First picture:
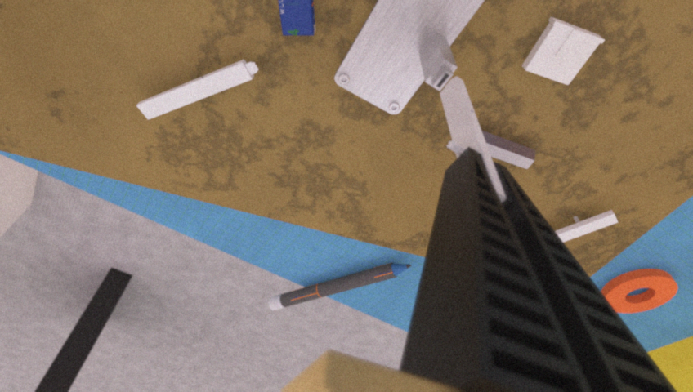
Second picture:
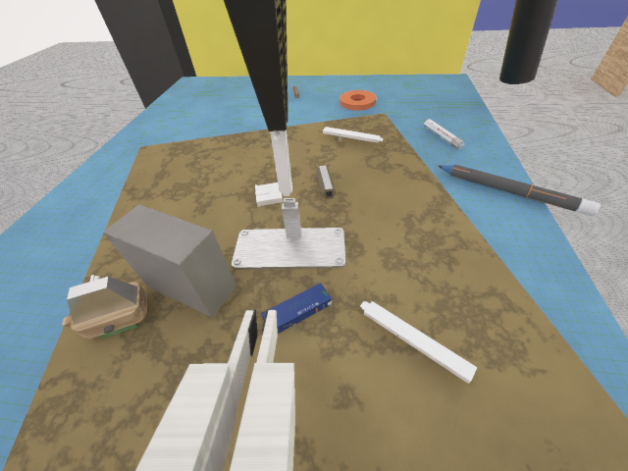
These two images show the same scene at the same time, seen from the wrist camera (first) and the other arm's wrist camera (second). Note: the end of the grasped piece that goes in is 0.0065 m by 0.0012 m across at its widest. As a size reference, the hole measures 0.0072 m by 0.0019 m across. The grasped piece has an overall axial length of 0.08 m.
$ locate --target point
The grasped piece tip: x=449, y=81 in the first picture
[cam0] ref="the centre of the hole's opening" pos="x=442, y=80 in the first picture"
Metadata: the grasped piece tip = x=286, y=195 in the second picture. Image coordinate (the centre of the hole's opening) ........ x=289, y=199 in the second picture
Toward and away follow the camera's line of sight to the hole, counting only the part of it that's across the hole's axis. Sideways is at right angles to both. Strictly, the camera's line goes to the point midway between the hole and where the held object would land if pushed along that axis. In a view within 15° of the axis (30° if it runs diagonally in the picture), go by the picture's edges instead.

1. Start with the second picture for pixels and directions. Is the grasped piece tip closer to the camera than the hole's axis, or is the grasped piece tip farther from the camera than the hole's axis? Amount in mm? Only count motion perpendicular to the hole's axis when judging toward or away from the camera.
farther, 2.2 mm

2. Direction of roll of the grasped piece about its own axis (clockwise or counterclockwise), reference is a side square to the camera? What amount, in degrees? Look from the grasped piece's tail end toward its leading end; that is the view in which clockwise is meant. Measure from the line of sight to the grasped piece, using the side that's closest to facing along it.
Unclear from this view: somewhere between 41.0° clockwise and 7.0° counterclockwise. A closer look or another angle would help.

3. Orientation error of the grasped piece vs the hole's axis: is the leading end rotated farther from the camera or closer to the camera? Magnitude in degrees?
closer, 1.0°

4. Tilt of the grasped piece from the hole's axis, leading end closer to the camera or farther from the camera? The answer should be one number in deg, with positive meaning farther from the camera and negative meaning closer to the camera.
-1.0
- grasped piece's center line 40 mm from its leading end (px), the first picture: x=465, y=131
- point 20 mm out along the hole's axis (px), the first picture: x=449, y=101
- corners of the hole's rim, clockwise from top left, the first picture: x=446, y=73, x=449, y=75, x=439, y=87, x=436, y=85
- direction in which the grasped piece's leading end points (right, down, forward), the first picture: [0.04, -0.69, 0.72]
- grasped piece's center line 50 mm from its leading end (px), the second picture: x=279, y=140
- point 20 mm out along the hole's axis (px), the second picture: x=286, y=180
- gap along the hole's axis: 2.9 mm
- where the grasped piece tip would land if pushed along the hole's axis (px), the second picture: x=286, y=198
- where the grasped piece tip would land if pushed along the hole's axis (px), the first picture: x=448, y=79
